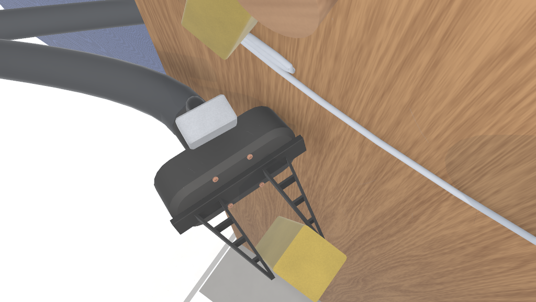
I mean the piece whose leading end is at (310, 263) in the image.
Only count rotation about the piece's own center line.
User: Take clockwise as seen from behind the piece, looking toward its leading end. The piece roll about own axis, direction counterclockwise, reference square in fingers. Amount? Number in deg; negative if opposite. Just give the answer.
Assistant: -19
